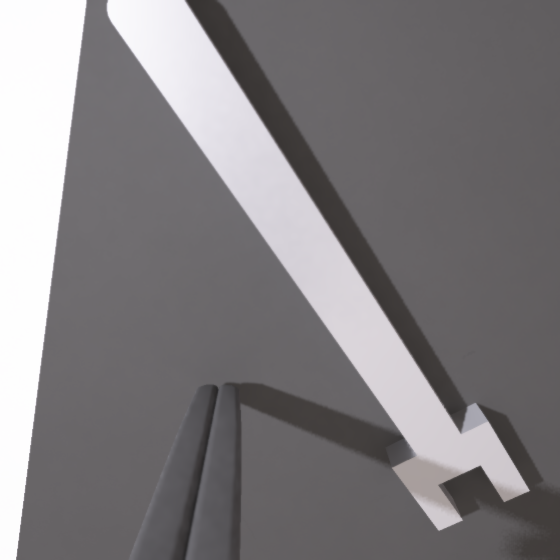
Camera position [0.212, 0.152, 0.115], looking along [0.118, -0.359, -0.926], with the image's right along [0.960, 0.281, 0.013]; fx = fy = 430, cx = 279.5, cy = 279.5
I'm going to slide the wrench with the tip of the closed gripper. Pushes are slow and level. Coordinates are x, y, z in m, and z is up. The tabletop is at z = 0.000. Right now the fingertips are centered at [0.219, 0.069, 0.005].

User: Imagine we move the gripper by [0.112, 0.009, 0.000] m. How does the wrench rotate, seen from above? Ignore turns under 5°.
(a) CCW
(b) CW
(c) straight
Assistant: a

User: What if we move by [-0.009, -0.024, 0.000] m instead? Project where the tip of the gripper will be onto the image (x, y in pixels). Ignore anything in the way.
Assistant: [175, 444]
